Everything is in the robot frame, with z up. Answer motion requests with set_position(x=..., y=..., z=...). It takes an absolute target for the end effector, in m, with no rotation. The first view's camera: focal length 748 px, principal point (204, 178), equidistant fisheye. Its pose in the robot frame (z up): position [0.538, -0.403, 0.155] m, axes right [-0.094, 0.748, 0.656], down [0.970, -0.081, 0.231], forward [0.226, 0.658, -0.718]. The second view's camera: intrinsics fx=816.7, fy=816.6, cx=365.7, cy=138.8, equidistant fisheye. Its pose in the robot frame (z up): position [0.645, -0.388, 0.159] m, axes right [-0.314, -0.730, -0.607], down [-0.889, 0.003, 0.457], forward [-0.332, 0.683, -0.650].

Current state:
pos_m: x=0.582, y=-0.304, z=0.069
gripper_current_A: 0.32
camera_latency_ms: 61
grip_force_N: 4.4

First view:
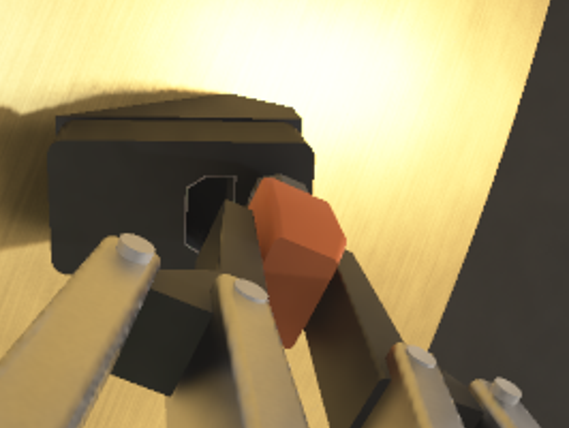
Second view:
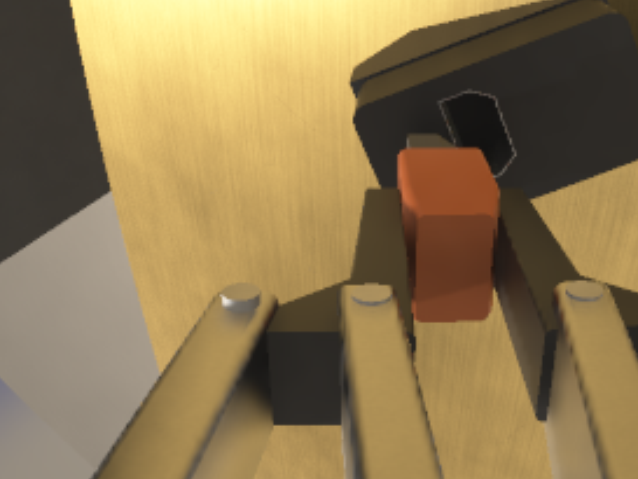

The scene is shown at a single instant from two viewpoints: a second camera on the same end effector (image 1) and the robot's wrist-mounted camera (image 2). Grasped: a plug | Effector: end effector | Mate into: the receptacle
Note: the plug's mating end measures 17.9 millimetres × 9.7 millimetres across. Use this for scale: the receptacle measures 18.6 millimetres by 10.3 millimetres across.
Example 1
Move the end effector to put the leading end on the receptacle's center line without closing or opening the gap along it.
set_position(x=0.586, y=-0.313, z=0.062)
